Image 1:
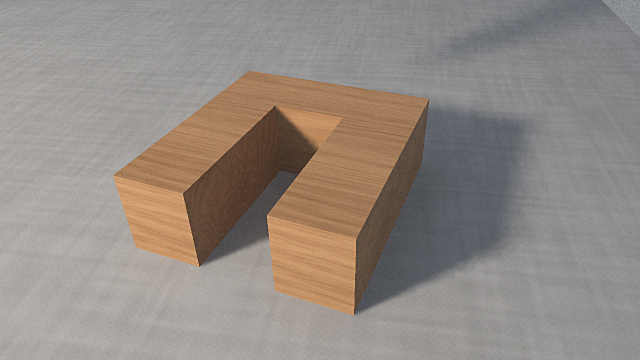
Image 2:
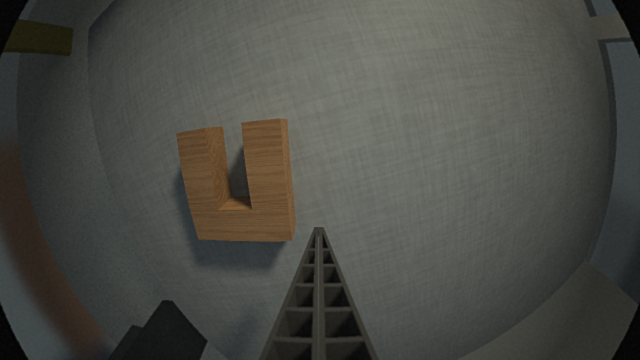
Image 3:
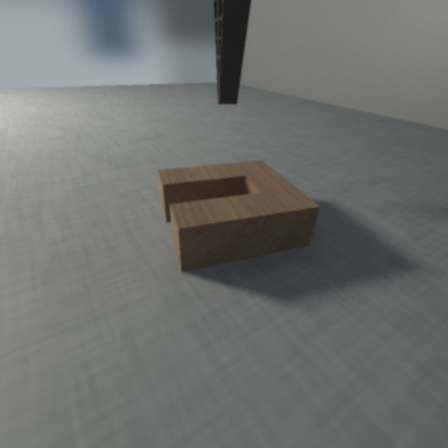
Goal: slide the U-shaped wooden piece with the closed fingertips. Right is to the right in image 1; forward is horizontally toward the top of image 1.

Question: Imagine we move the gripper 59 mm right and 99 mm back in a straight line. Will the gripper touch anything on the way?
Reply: No
